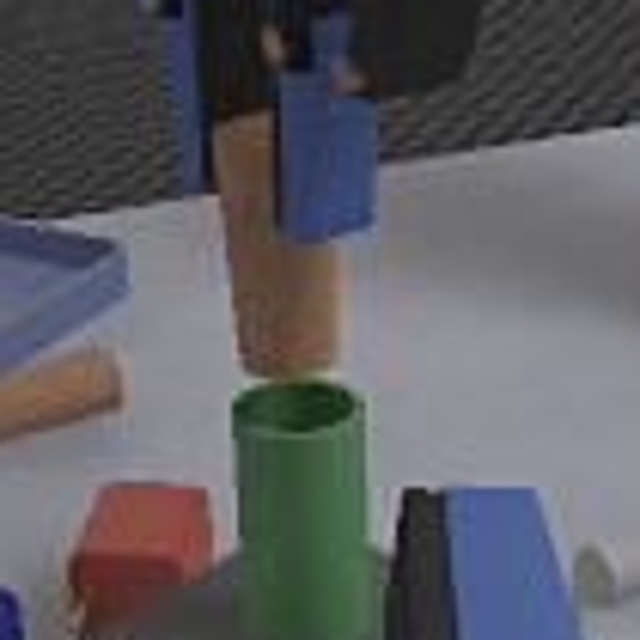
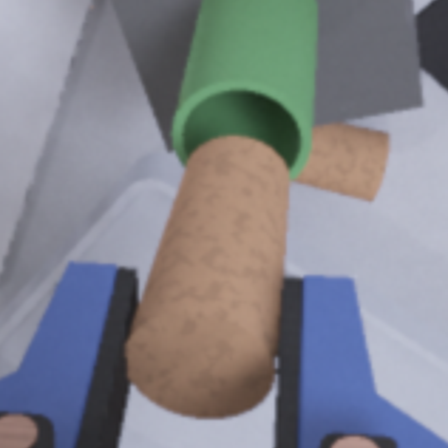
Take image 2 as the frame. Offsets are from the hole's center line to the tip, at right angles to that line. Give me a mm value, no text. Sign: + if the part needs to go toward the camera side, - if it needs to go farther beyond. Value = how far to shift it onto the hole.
1.1

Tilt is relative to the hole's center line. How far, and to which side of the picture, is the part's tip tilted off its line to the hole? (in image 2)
2° to the right

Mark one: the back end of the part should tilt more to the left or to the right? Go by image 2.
right
